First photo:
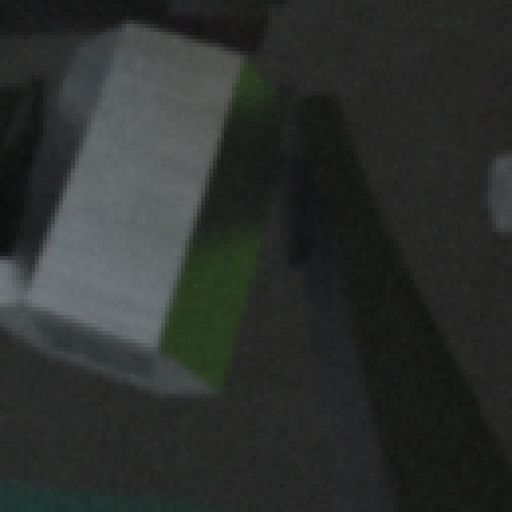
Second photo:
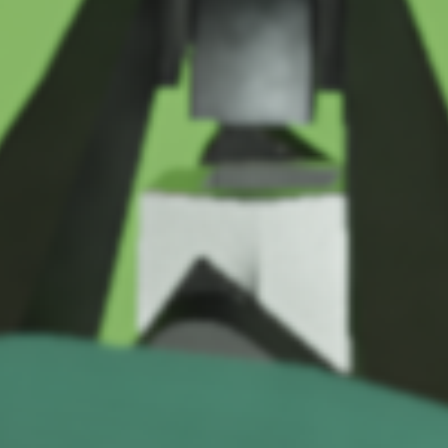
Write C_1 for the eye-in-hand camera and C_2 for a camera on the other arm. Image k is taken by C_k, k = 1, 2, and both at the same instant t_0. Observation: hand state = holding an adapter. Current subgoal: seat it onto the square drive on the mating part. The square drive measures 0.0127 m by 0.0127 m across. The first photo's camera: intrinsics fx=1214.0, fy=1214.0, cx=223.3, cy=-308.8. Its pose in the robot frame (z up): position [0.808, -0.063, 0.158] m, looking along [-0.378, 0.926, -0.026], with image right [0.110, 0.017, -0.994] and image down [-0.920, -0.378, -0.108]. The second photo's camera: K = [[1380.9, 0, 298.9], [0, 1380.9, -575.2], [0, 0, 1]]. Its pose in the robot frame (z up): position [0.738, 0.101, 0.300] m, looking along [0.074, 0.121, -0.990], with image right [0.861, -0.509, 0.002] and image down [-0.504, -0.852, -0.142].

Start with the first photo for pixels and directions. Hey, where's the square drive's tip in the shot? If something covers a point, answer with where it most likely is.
(214, 34)
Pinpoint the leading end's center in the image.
(185, 77)
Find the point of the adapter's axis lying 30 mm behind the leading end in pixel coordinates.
(99, 340)
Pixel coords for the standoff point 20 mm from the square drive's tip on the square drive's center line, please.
(208, 201)
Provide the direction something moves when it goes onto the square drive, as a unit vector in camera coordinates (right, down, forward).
[0.03, -0.81, 0.59]
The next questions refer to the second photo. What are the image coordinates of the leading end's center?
(272, 177)
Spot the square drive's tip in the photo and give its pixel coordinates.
(254, 97)
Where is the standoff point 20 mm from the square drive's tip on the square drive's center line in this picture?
(250, 304)
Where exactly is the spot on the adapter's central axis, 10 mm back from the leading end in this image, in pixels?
(273, 294)
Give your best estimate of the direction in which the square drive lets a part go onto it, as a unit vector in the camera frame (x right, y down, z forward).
[0.02, -1.00, 0.10]
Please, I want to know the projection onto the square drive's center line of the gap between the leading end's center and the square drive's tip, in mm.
6.3 mm
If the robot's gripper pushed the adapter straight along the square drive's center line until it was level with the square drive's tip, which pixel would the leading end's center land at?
(273, 111)
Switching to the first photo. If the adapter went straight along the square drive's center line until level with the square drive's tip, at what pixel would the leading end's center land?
(188, 26)
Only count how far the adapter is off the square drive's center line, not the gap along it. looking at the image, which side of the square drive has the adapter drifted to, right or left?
left
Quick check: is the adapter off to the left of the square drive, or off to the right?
It's off to the left.
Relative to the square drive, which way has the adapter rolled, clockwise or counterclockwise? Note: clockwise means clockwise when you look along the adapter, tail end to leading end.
counterclockwise
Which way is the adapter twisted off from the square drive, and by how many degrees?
Counterclockwise, 2.8°
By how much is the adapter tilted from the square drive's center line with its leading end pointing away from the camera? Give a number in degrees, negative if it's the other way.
3.2
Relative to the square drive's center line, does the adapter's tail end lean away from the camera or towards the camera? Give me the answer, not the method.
towards
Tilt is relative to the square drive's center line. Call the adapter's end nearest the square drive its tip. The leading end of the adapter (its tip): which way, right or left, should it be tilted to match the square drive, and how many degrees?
Left, 15.2°
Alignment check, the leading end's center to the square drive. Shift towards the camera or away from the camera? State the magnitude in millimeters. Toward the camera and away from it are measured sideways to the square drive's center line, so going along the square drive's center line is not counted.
away, 2.2 mm
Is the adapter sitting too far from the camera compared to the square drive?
No
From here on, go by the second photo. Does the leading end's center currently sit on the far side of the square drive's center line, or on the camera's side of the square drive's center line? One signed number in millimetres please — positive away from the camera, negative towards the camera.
-3.4
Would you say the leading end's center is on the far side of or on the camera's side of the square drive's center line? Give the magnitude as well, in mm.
camera's side, 3.4 mm
